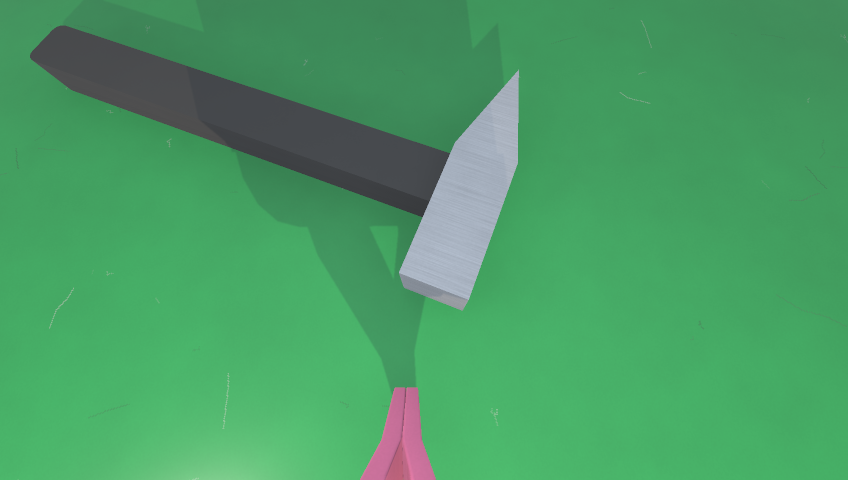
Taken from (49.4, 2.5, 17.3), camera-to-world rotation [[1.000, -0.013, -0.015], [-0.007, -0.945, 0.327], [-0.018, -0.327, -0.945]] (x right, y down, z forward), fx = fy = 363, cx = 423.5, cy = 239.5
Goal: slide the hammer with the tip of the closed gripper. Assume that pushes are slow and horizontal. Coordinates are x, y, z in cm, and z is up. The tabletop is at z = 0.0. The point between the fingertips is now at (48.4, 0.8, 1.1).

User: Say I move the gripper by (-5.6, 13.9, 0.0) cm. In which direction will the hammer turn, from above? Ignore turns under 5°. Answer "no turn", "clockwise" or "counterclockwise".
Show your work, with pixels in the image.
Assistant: The push goes from (406, 408) to (305, 123).
In the image, it goes mostly up.
The center of mass is at (437, 191).
The push's line passes left of the center of mass.
Pushing up, left of the center of mass, turns it clockwise.
Answer: clockwise

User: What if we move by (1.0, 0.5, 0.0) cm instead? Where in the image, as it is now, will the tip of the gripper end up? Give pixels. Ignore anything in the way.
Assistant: (432, 393)

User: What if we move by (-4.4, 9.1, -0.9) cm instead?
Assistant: (324, 212)
